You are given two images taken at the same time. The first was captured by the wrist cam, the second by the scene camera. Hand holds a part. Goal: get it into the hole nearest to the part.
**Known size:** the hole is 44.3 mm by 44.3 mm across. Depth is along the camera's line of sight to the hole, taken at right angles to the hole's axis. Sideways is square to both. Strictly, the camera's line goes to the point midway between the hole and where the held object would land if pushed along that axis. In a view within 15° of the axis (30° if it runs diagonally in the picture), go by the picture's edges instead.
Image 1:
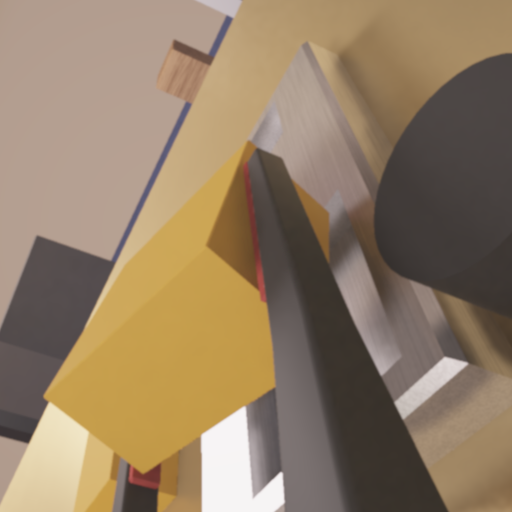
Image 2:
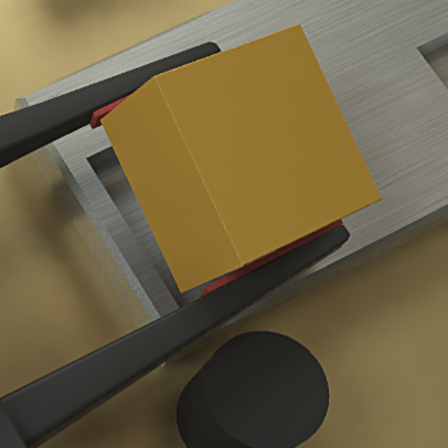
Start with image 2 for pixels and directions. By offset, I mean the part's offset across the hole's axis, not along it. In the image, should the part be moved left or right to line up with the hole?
Right
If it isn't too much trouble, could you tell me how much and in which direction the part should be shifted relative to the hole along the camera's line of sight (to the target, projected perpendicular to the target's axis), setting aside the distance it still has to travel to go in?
3.7 mm away from the camera
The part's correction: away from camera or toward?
Away from the camera.
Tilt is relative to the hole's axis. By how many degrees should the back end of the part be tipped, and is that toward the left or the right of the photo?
20°, toward the left.
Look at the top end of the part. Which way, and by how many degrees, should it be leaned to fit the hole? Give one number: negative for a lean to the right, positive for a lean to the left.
+20°
